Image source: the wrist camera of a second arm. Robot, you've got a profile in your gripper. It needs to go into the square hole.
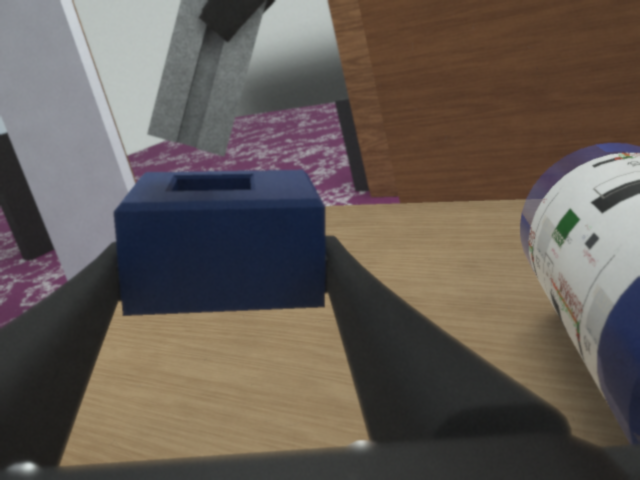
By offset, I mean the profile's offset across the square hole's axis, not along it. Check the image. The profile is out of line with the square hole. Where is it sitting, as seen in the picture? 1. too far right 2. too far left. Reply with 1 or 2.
2

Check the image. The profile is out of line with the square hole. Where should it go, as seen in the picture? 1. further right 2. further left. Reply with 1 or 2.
1

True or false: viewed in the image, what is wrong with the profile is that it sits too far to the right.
False

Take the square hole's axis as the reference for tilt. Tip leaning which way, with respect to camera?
Toward the camera.

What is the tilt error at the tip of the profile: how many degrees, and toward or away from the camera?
6° toward the camera

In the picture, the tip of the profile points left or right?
left

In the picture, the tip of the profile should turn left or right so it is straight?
right
